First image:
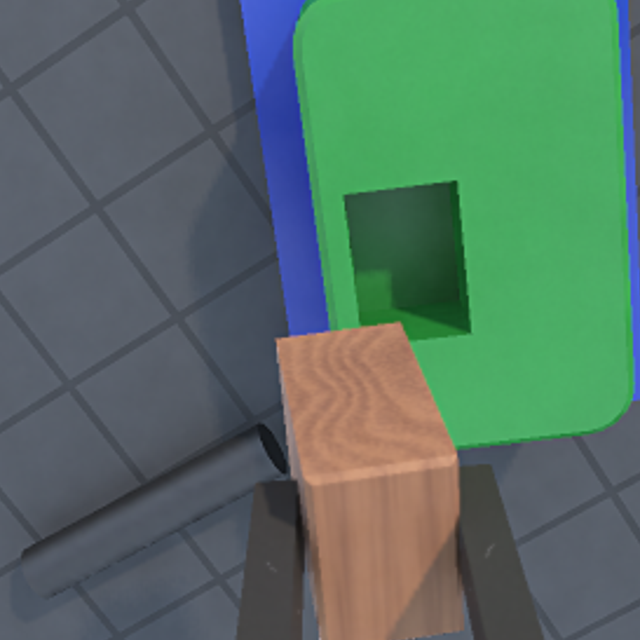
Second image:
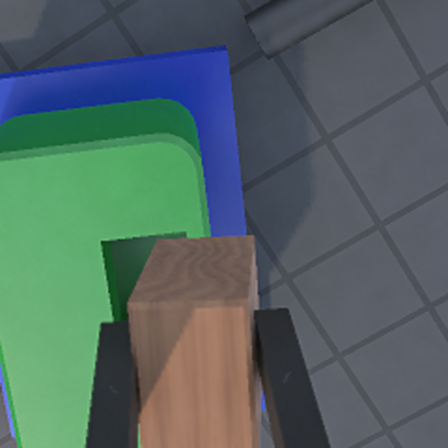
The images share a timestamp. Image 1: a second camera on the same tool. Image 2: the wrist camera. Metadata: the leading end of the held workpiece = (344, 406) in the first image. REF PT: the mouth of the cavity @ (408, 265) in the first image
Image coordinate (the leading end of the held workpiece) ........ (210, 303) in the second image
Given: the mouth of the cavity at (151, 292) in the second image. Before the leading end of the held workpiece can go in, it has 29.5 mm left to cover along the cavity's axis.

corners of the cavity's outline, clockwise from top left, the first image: (343, 194), (457, 180), (471, 334), (362, 347)
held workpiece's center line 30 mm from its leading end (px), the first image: (380, 534)
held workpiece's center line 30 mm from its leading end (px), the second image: (196, 371)
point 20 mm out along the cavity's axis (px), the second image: (150, 336)
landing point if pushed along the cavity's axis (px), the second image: (202, 241)
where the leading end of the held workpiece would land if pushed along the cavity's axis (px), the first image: (341, 334)
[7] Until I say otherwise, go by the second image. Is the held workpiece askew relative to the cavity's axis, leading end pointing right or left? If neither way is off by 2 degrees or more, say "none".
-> right
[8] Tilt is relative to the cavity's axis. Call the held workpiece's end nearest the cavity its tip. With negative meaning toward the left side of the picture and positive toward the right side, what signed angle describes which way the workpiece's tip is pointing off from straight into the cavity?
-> +7°
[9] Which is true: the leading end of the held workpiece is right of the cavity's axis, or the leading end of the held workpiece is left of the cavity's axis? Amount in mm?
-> right, 11.7 mm
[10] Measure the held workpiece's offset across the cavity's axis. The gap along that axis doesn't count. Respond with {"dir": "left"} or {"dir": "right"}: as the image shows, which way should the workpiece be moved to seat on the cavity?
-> {"dir": "left"}
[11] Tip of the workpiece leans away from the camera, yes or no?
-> Yes
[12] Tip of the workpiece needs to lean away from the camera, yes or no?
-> No
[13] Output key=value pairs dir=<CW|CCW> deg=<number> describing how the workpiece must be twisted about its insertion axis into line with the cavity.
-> dir=CCW deg=2
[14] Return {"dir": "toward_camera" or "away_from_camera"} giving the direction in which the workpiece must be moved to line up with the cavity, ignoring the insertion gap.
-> {"dir": "away_from_camera"}
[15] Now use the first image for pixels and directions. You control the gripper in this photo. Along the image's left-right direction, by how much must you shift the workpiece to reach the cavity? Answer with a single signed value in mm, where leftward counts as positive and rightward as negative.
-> -12.6 mm
